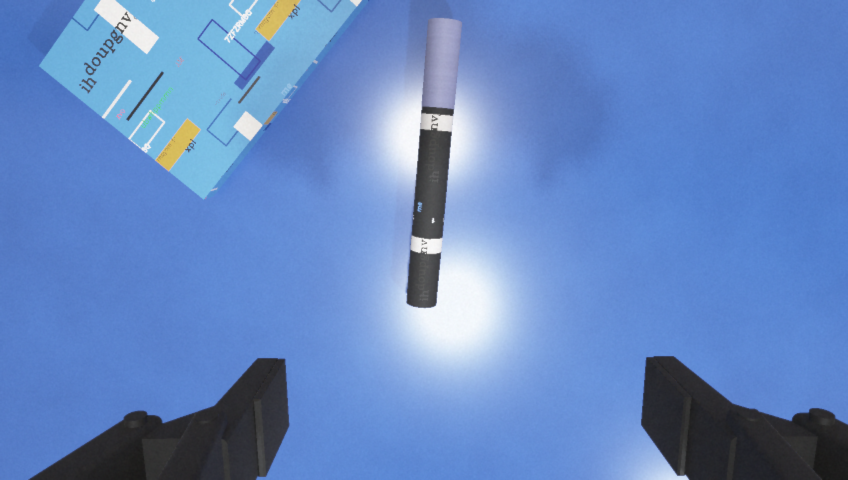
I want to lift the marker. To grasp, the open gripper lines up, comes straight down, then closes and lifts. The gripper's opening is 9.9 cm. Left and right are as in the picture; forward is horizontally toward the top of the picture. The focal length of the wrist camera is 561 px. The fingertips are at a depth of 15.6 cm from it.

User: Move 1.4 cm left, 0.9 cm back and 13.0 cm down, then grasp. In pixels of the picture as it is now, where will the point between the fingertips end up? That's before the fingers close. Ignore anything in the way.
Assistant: (421, 289)

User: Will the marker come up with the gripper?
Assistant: No
